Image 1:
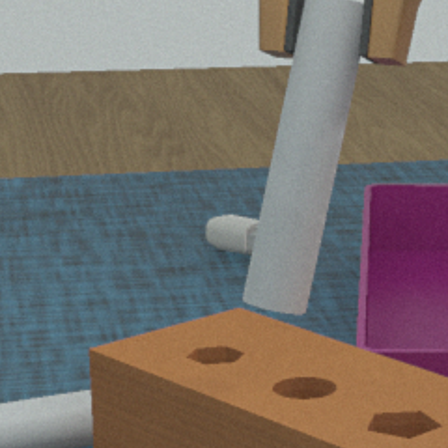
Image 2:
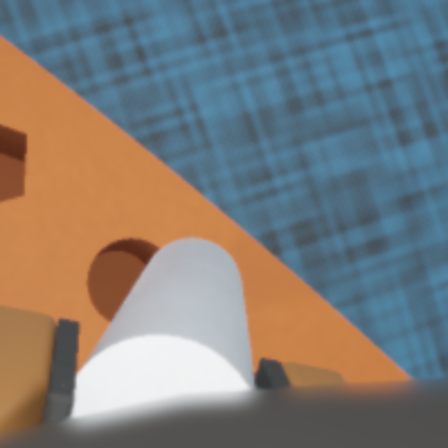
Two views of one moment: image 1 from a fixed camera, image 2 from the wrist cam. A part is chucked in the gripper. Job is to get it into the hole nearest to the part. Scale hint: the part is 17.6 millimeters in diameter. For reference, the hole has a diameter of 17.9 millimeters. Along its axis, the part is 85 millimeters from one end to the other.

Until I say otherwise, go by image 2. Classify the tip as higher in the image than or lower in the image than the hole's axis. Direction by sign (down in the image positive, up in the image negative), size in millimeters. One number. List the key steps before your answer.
Tip at (192, 287), hole at (131, 282)
Gap along the axis ≈ 22.9 mm
Pushed straight in, it lands at (173, 291)
Its miss has a component of 7.9 px down in the image
Scale that way ≈ 5.02 px/mm
Offset = 7.9 / 5.02 = 1.6 mm
Answer: 1.6

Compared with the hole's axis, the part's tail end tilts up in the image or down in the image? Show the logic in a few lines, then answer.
Tip at (192, 287)
50 mm back along its center line: (178, 348)
If it were straight, that would be at (257, 276)
The difference has a component of 73.0 px down in the image
At about 8.19 px/mm, that's 73.0 / 8.19 = 8.9 mm
Its tail end leans asin(8.9 / 50) = 10° that way, so its tip points up in the image
Answer: down
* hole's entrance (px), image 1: (304, 387)
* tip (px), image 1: (274, 305)
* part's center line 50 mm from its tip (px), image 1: (312, 126)
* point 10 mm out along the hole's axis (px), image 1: (304, 353)
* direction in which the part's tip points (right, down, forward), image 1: [-0.22, 0.97, 0.14]
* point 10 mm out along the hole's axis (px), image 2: (136, 281)
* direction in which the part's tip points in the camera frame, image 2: [0.19, -0.24, 0.95]
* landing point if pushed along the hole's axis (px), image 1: (275, 384)

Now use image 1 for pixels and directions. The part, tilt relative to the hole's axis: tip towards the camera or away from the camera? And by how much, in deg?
towards, 9°

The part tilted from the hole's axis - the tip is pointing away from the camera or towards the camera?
towards
